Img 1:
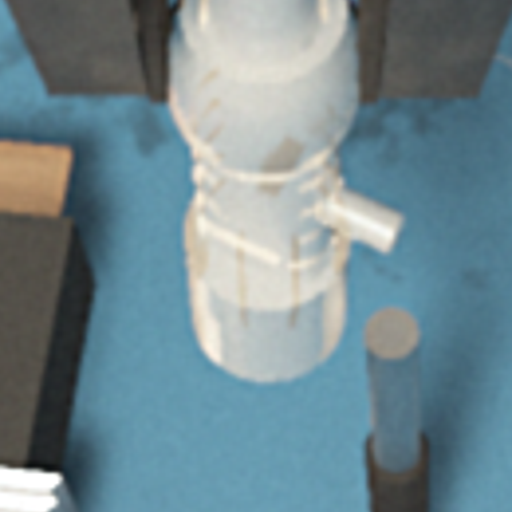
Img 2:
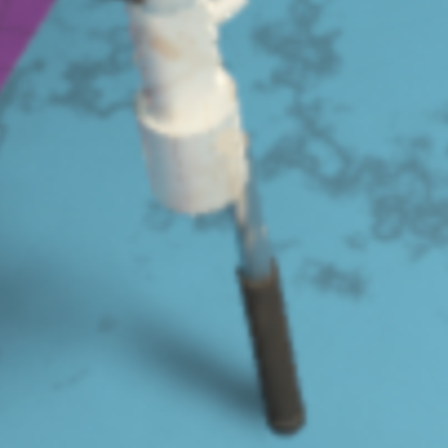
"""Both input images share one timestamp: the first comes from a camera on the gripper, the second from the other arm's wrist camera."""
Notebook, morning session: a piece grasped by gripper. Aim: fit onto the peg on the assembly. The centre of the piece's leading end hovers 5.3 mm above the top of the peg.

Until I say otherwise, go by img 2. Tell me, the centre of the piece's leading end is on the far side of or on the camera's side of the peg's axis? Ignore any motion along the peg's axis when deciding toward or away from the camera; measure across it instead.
camera's side
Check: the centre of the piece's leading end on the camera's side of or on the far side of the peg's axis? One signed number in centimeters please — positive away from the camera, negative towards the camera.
-0.97
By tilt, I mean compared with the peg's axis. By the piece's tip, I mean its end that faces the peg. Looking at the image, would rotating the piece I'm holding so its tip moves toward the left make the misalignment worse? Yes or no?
Yes
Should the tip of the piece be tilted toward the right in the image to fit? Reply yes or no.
yes
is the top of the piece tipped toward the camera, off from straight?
no
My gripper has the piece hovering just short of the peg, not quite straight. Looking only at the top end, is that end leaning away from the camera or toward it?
Away from the camera.
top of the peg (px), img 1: (391, 333)
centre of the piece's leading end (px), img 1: (269, 310)
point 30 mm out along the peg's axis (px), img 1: (385, 201)
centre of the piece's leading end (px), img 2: (198, 177)
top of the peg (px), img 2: (232, 141)
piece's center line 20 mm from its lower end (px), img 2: (183, 87)
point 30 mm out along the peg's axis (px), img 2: (207, 14)
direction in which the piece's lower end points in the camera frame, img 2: [0.01, 0.72, 0.70]
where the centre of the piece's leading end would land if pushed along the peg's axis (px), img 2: (203, 198)
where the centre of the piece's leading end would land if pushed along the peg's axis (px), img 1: (272, 330)
